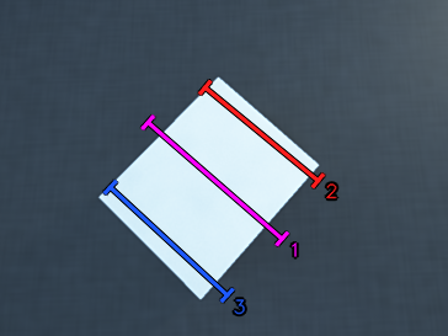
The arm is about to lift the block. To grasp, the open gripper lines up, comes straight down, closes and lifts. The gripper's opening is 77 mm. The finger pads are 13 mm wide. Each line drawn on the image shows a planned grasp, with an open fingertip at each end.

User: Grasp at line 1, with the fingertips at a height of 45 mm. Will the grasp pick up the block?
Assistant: Yes
